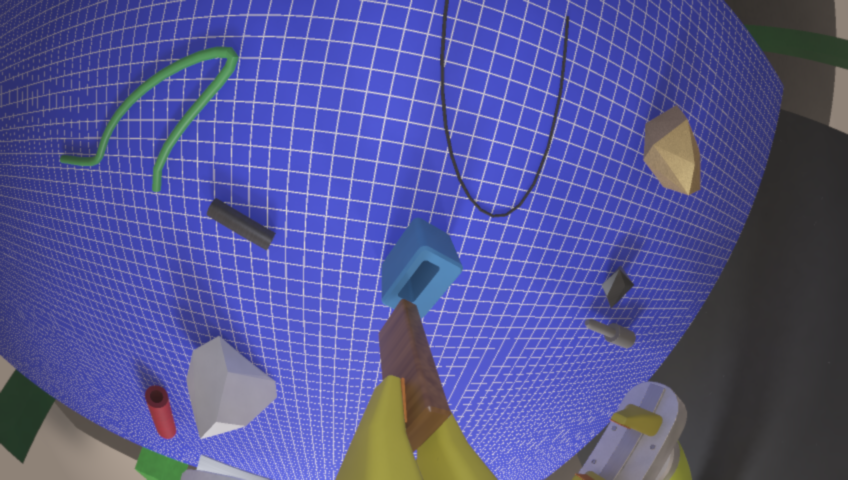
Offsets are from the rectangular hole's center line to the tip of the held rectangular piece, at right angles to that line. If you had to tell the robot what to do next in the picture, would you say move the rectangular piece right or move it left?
I'd say move it right.
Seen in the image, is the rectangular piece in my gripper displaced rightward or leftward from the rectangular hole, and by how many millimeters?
Leftward, 13.7 mm
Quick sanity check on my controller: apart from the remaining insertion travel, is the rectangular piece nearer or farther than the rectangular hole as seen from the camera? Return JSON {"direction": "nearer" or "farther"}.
{"direction": "farther"}
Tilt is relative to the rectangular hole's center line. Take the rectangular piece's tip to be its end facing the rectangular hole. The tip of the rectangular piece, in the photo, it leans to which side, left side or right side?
left
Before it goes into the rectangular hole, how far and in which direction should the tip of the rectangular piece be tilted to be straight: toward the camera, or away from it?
10.0° toward the camera
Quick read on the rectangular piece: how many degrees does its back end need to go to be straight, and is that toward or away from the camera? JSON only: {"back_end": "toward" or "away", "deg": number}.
{"back_end": "away", "deg": 10.0}
